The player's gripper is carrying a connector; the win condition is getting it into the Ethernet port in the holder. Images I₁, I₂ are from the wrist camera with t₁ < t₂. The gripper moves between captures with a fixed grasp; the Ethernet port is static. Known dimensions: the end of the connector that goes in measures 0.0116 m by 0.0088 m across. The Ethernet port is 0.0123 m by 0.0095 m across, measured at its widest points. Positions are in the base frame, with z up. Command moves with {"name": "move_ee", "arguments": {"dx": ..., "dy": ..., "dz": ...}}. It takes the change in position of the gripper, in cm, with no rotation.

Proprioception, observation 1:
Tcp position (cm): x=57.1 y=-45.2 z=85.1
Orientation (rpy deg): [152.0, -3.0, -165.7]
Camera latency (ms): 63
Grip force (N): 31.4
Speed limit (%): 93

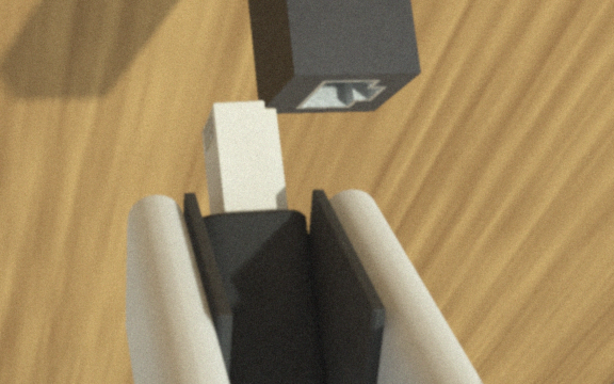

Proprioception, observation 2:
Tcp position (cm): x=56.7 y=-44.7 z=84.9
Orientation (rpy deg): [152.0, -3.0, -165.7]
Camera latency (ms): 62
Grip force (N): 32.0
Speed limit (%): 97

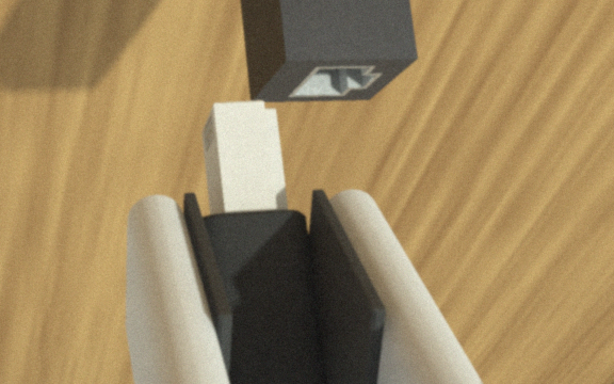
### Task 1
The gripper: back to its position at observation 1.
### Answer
{"name": "move_ee", "arguments": {"dx": 0.4, "dy": -0.5, "dz": 0.2}}
